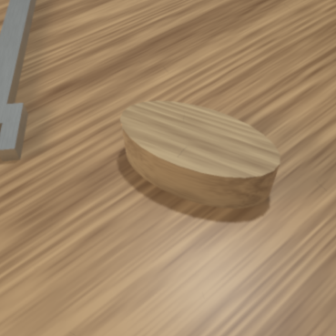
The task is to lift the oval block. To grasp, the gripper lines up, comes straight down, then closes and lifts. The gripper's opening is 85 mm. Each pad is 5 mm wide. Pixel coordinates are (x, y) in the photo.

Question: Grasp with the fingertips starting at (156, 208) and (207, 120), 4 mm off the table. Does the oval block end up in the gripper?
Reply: Yes
